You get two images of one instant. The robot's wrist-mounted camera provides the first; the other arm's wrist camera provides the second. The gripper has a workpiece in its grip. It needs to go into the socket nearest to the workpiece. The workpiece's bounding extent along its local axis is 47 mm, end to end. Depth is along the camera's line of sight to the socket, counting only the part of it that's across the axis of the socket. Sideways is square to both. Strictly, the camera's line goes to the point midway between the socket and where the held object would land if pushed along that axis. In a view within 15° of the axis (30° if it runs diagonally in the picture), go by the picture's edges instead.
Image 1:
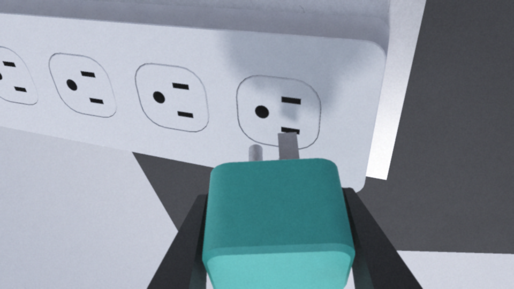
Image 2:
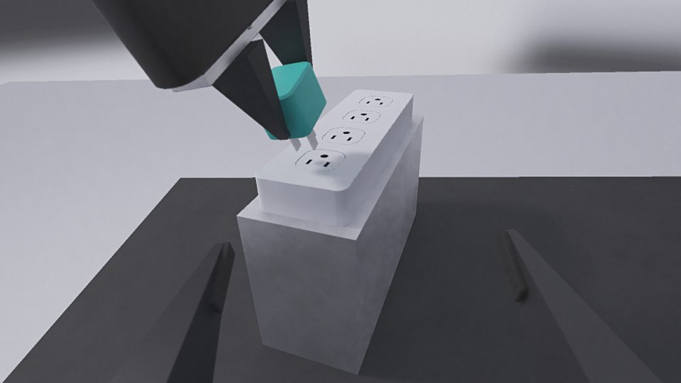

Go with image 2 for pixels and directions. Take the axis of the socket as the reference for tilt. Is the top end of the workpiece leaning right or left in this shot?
Left.
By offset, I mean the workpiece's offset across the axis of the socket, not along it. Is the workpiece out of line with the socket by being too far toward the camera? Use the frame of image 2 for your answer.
No
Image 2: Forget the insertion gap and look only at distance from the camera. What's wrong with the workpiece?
Too far from the camera.
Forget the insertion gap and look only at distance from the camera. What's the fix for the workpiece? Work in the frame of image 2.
Move it toward the camera.
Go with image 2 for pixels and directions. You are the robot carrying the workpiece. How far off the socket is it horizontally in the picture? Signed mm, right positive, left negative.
-6 mm
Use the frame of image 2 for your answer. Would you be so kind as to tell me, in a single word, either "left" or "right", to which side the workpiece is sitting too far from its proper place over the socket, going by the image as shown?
left
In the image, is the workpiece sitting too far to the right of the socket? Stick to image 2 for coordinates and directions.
No
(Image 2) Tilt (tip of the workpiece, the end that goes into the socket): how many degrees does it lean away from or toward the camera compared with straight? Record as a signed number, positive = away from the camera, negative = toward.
12°
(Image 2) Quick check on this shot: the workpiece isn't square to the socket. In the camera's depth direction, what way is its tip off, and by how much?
Away from the camera, 12°
